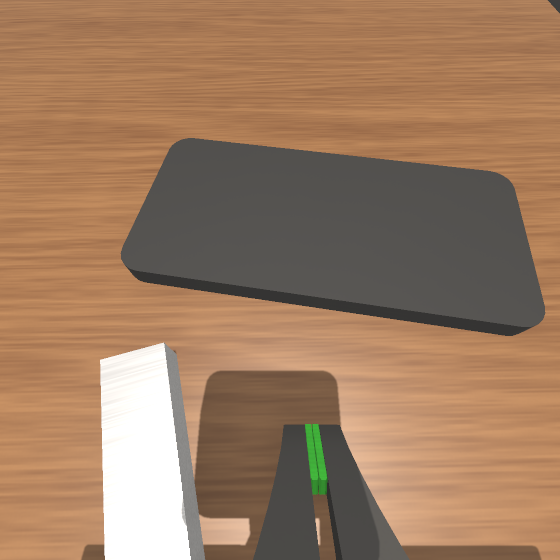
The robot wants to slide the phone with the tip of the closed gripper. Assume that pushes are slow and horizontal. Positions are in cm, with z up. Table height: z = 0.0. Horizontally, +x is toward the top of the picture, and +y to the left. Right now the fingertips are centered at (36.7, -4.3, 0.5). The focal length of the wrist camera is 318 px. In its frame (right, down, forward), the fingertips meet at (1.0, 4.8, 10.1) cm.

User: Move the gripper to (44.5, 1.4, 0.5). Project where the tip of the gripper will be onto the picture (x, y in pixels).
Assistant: (171, 232)

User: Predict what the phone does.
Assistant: It slides, and turns clockwise by about 15° (seen from above).

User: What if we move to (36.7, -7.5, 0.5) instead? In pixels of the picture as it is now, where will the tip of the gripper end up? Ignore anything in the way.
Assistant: (411, 430)

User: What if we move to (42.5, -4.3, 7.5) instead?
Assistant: (327, 106)

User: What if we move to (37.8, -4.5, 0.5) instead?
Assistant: (316, 392)
